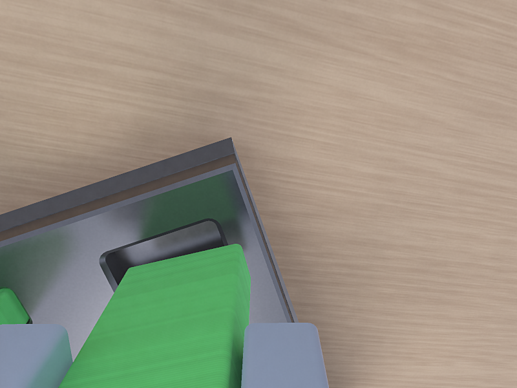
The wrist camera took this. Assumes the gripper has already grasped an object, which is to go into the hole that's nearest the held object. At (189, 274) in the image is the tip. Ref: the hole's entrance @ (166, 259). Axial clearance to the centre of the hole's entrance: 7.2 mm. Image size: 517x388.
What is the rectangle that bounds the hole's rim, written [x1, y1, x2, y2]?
[101, 220, 229, 296]

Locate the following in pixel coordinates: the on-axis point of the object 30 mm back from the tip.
(166, 349)

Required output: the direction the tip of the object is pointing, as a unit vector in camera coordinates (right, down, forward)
[0.01, -0.32, 0.95]

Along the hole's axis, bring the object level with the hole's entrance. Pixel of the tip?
(191, 261)

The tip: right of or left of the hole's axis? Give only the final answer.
Right

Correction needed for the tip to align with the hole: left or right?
Left

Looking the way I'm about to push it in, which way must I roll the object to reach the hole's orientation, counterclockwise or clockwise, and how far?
Counterclockwise, 3.8°.

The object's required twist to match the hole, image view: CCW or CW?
CCW

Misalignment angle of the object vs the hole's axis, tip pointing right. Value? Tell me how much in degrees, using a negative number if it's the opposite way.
5.1

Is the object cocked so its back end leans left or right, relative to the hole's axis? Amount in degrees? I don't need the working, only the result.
Left, 5.1 degrees
